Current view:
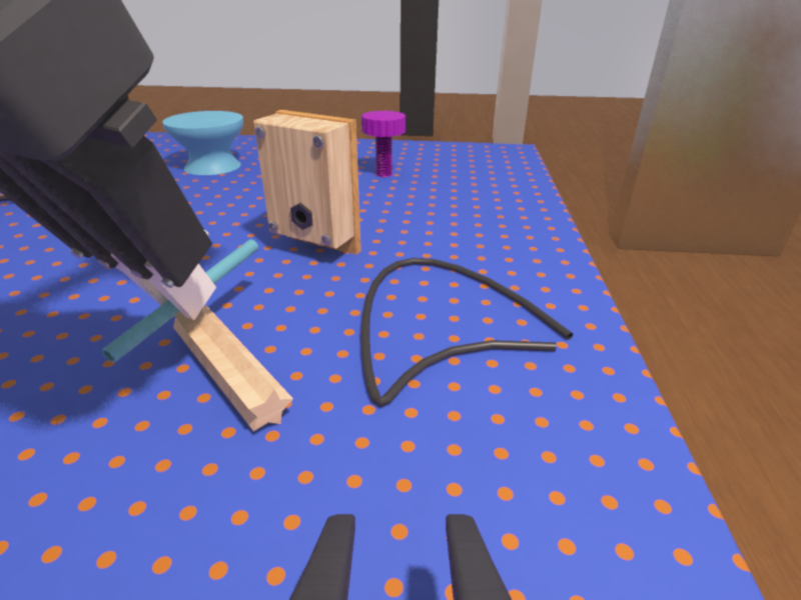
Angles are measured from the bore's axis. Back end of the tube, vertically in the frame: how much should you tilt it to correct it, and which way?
5.8°, up

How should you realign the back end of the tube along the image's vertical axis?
Tilt it up

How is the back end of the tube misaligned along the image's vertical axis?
Tilted down
